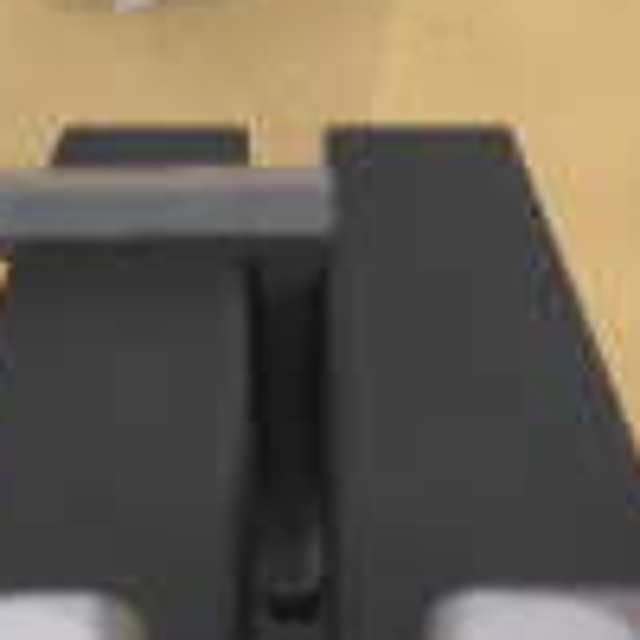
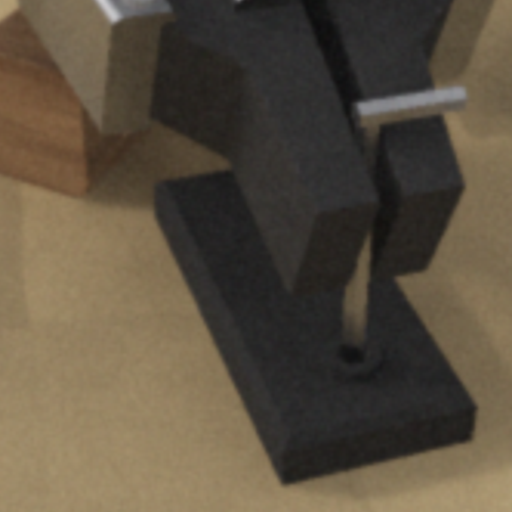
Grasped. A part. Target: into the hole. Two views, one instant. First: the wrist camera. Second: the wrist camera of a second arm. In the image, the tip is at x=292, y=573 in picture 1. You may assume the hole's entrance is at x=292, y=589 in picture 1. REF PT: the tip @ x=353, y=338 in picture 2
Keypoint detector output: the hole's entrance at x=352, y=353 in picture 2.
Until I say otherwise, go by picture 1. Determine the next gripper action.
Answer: It's lined up and straight, so guide it straight in.
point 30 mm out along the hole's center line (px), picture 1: x=286, y=293
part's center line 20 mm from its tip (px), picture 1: x=288, y=393
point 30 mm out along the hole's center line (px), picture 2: x=366, y=156
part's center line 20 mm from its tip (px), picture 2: x=362, y=209
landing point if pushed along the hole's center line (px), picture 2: x=352, y=353
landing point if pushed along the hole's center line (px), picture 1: x=292, y=590
